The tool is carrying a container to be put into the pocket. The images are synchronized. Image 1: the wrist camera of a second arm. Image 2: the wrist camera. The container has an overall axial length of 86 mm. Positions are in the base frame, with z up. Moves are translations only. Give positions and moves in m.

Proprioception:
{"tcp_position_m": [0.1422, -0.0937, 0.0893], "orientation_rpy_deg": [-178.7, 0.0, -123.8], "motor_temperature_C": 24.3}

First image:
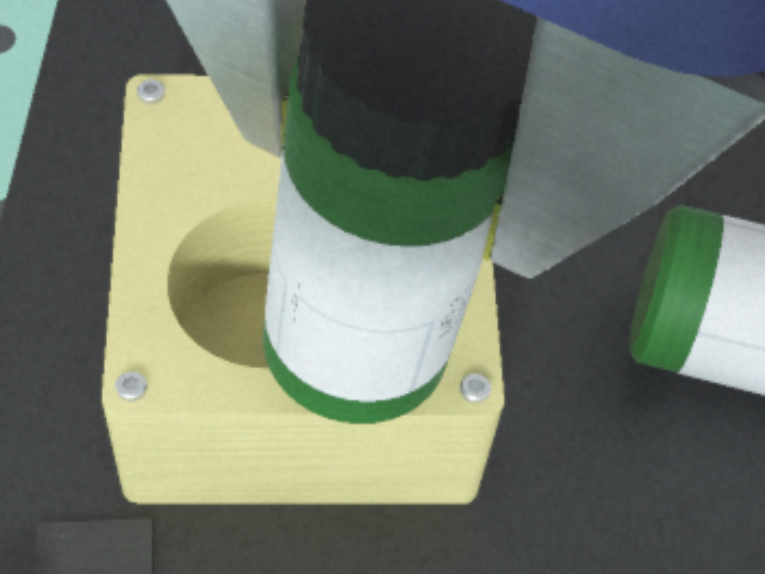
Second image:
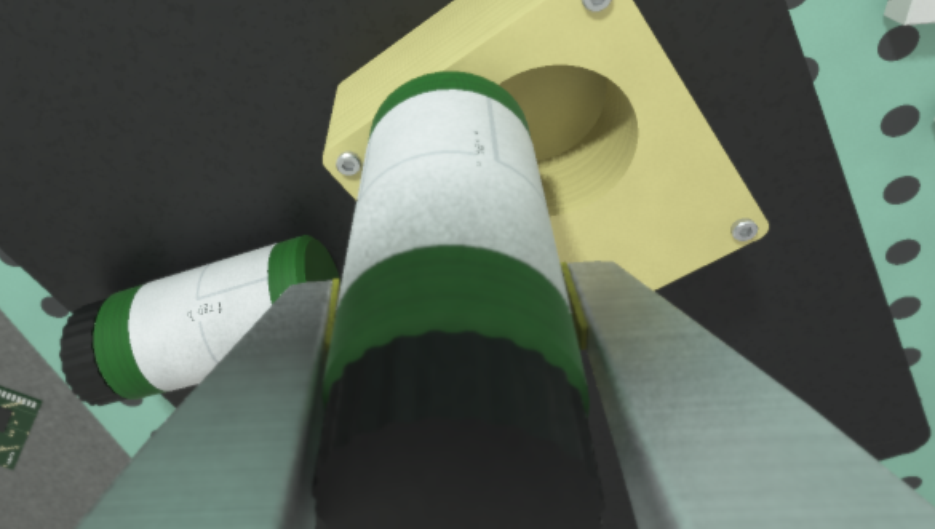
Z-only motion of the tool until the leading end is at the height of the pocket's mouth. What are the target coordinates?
[0.1422, -0.0937, 0.0868]
